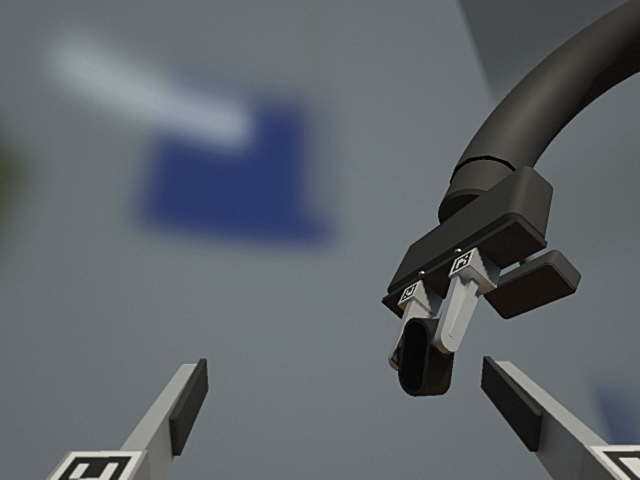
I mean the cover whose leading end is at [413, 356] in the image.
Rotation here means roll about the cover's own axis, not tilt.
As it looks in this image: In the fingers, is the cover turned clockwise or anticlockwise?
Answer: clockwise
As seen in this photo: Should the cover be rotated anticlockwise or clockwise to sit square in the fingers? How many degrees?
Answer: 29.5° anticlockwise
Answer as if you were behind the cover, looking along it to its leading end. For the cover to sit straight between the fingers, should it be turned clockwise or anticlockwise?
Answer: clockwise
